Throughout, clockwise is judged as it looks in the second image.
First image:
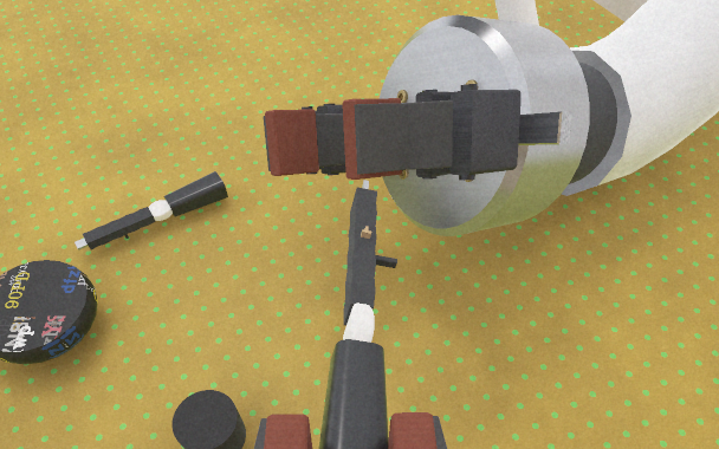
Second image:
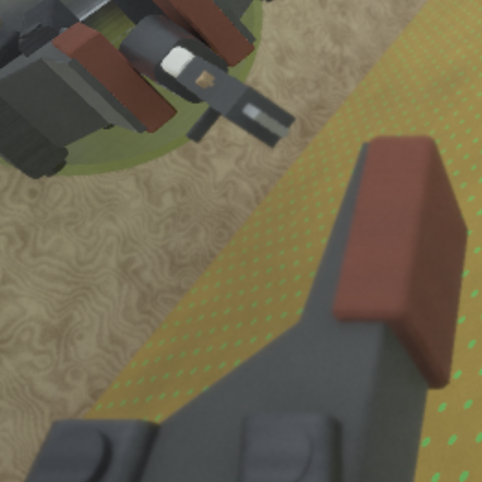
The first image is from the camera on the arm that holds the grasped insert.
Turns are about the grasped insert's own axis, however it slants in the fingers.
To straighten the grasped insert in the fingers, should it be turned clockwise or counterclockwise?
Clockwise

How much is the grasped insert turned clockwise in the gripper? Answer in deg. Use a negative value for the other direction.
-12
